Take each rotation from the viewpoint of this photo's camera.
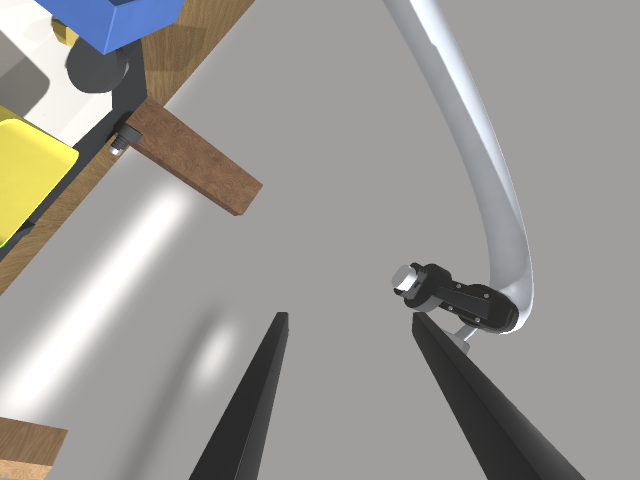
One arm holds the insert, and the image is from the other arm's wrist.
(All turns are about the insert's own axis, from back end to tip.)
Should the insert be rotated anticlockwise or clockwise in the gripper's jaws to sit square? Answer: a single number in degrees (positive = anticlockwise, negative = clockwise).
19

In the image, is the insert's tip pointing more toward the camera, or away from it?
toward
